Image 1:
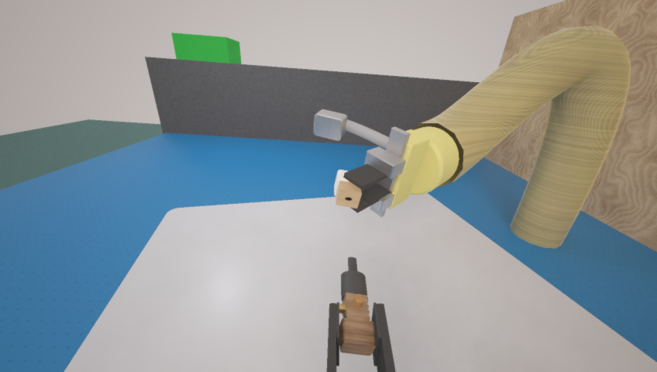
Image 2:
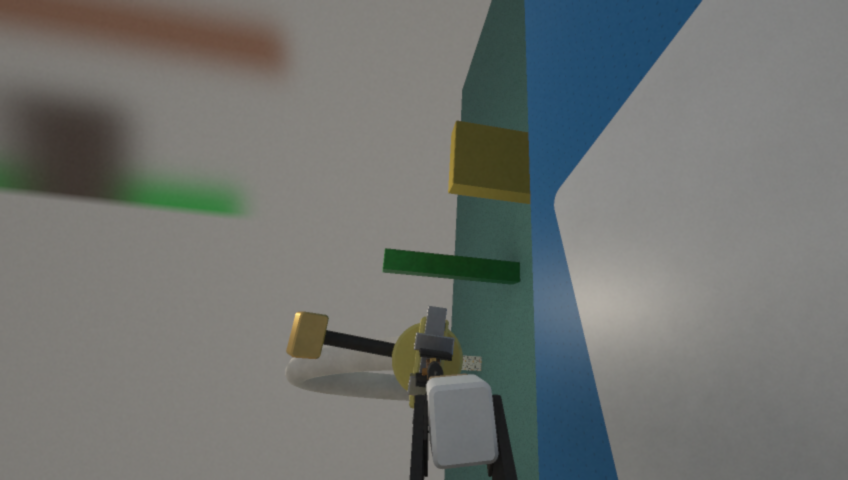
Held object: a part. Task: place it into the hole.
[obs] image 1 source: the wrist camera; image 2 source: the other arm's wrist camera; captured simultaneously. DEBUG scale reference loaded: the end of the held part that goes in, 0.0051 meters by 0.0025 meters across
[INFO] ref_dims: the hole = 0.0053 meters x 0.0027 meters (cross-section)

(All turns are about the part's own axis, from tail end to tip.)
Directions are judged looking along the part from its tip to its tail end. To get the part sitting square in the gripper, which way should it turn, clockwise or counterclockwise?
Clockwise
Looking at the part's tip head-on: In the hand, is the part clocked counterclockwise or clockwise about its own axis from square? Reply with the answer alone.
Counterclockwise
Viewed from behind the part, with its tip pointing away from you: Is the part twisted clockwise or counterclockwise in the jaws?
Clockwise
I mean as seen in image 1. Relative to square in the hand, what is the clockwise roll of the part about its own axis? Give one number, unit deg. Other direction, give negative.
+12
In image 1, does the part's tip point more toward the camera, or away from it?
Away
